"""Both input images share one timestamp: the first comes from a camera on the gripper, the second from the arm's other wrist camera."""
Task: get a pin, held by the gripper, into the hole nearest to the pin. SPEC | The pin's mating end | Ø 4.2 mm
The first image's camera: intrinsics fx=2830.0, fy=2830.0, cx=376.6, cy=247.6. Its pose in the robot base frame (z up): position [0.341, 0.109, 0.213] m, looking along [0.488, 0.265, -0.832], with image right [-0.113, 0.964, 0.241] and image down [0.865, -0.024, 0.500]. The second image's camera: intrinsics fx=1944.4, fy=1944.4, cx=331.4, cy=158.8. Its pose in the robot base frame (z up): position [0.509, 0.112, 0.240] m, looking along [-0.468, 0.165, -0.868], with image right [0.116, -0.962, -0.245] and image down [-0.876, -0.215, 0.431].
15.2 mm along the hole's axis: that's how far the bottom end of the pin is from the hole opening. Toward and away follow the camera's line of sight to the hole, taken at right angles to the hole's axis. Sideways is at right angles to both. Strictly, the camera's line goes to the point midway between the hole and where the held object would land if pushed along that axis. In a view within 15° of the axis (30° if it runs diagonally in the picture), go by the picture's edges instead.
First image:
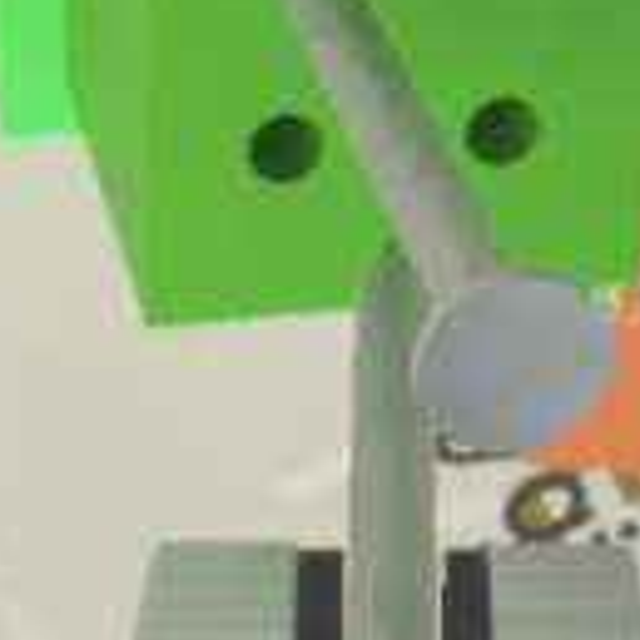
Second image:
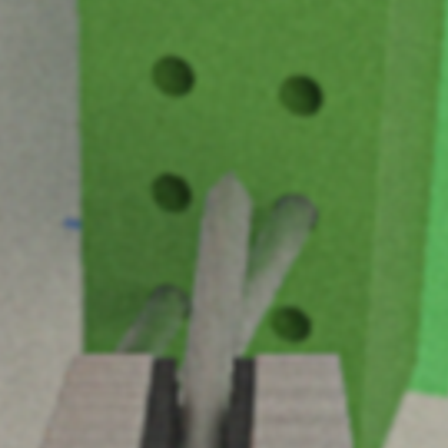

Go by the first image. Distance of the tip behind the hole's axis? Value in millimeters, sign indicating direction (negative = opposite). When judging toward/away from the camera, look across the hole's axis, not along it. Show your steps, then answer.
The first image: tip at (393, 240), hole at (285, 149)
The second image: tip at (231, 173), hole at (301, 95)
Let g be the gap along the axis, d the offset away from the first image's camera, and s the offset to the right in the first image
s ≈ 3.4 mm
In the first image it looks 7.2 mm out along the axis: 0.52 g + 0.86 d - 0.02 s = 7.2
In the second image it looks 10.0 mm out along the axis: 0.48 g - 0.55 d + 0.68 s = 10.0
Solving: g = 15.2 mm, d = -0.7 mm
Answer: -0.7

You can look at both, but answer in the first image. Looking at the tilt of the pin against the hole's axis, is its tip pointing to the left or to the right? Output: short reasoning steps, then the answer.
Tip at (393, 240)
30 mm back along its center line: (393, 565)
If it were straight, that would be at (547, 553)
The difference has a component of 144.3 px to the left
At about 20.99 px/mm, that's 144.3 / 20.99 = 6.9 mm
Its rear end leans asin(6.9 / 30) = 13° that way, so its tip points to the right
Answer: Right
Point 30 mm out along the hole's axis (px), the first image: (408, 419)
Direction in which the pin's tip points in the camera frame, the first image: [0.00, -0.52, 0.86]
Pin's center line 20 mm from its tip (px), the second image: (220, 276)
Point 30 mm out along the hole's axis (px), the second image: (214, 231)
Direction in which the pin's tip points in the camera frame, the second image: [0.00, -0.44, 0.90]
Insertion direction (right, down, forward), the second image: [0.25, -0.43, 0.87]
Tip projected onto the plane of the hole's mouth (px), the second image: (273, 109)
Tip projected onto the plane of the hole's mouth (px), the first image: (332, 116)
